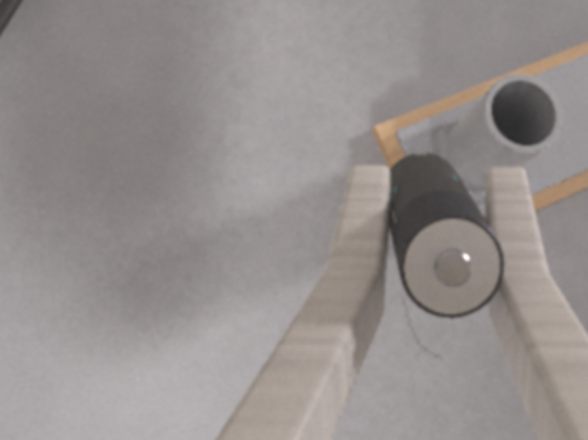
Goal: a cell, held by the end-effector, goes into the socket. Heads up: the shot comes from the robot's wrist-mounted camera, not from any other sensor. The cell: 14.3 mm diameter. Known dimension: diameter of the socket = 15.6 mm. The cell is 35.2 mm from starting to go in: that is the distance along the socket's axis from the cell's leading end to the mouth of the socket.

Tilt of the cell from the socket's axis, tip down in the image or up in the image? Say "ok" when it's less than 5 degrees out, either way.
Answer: up

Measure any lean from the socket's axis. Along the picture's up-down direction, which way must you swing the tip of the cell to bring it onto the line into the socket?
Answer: Downward

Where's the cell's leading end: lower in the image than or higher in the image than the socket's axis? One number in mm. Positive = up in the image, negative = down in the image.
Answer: -28

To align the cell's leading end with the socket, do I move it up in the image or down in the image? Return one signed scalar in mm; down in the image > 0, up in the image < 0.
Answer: -28

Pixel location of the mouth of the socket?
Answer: (523, 112)

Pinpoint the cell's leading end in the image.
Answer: (421, 191)

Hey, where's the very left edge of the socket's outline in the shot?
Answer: (491, 110)

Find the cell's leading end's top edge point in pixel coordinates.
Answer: (423, 152)

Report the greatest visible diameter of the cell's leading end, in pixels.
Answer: 79

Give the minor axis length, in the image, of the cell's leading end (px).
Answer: 77

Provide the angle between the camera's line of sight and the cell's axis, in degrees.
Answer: 13

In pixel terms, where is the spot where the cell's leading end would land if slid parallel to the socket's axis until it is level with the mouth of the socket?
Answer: (382, 229)
